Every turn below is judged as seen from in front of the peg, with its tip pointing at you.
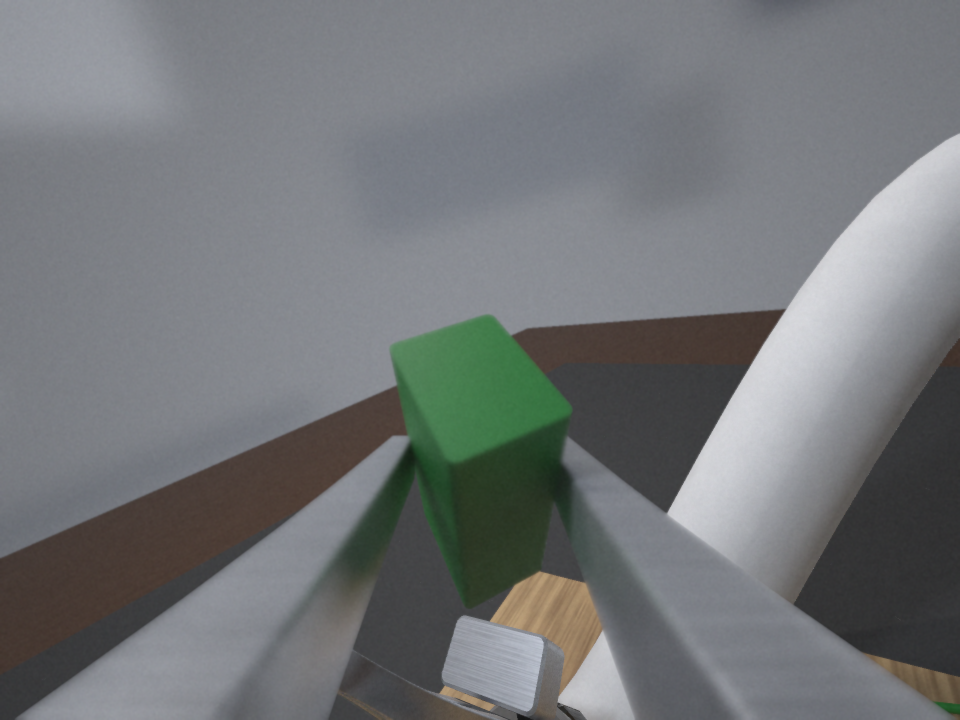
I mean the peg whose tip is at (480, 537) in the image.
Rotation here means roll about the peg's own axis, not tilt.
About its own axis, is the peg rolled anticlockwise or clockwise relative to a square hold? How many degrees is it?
clockwise, 26 deg
